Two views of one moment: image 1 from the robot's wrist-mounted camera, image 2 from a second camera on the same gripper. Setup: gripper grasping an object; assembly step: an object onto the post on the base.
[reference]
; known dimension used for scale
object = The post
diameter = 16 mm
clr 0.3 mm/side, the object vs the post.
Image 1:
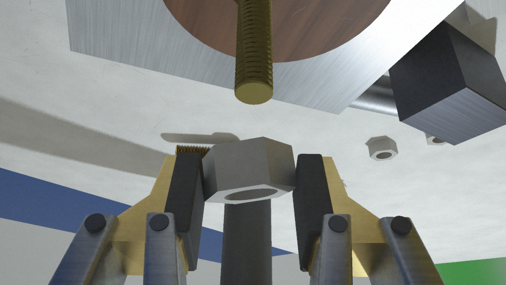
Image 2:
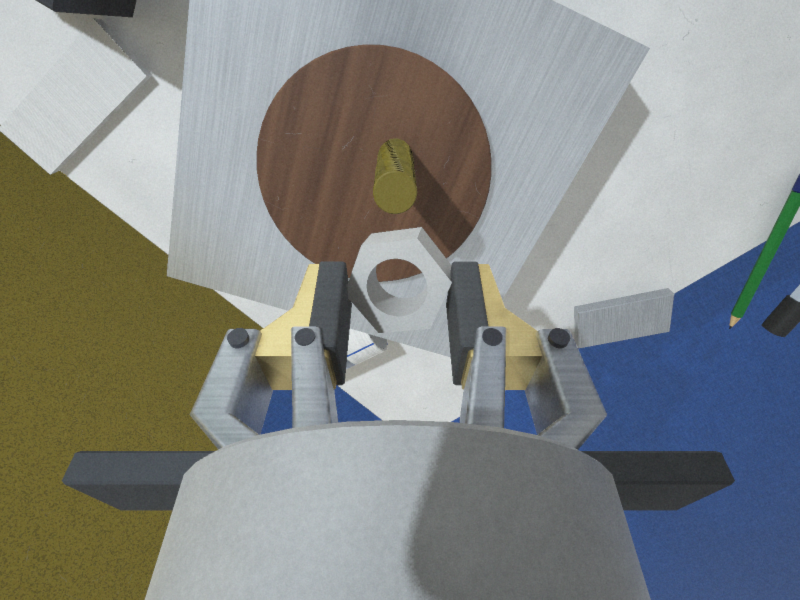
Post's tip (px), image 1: (253,94)
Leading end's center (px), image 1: (245,152)
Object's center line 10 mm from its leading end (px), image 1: (249,183)
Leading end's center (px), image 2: (403,272)
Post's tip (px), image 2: (395,193)
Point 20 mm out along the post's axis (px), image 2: (394,214)
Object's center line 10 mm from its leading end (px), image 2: (398,283)
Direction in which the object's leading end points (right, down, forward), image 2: [0.14, -0.38, 0.92]
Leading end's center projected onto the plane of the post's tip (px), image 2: (402,229)
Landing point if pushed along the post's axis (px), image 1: (247,72)
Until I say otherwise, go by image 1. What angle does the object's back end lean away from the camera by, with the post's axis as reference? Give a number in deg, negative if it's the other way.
10
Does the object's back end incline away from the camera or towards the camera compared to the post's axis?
Away
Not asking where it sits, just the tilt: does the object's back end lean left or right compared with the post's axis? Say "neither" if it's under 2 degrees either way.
Right
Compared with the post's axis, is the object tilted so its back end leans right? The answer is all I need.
Yes
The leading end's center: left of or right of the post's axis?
Left
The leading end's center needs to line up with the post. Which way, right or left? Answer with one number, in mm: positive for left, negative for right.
-3
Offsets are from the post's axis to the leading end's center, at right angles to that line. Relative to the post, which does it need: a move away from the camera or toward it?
away
